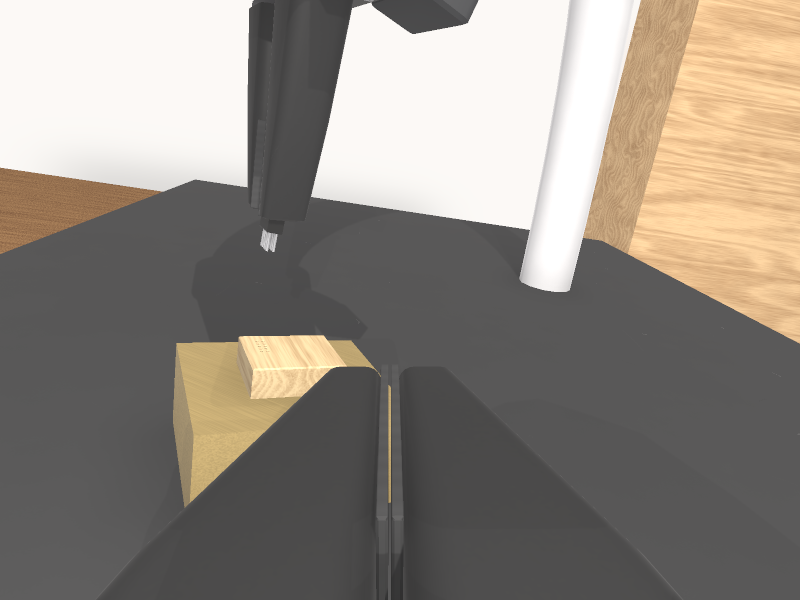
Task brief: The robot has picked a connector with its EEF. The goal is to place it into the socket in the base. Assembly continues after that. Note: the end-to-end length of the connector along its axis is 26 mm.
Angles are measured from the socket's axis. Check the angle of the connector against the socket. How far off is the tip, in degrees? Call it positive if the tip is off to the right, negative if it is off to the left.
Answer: -5°

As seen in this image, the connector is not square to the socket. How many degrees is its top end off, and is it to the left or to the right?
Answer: 5 degrees, to the right

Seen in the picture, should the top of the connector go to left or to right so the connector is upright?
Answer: left

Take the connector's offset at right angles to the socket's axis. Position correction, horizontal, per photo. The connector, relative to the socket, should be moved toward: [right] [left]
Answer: Right
